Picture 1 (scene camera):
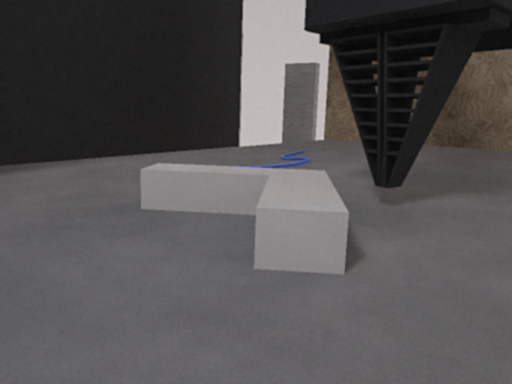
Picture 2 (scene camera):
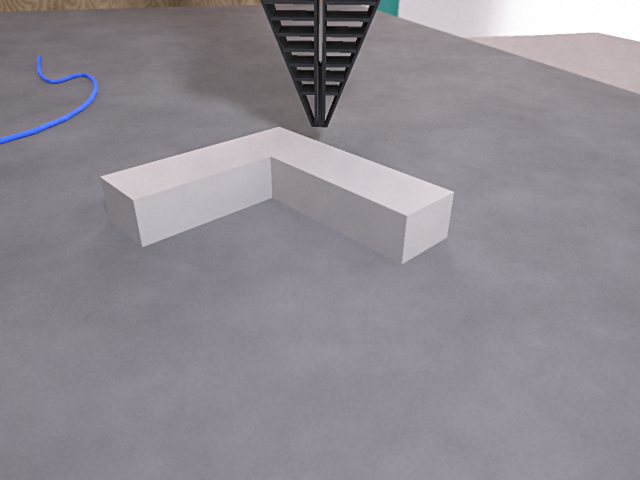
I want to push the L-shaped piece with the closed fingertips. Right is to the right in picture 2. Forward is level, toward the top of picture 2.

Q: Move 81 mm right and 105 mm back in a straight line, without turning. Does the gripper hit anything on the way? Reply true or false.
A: false
